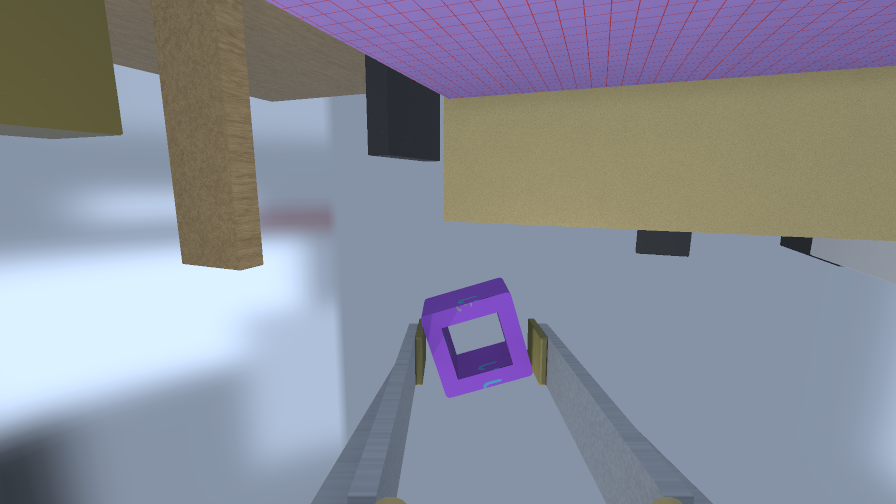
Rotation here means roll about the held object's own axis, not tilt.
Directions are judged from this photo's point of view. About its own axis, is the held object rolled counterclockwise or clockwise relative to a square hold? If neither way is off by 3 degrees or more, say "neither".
Counterclockwise
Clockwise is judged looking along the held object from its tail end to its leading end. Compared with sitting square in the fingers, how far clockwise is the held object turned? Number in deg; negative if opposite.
-17
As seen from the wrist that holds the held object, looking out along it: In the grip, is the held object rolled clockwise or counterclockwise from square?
Counterclockwise
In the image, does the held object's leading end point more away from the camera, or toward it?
Away
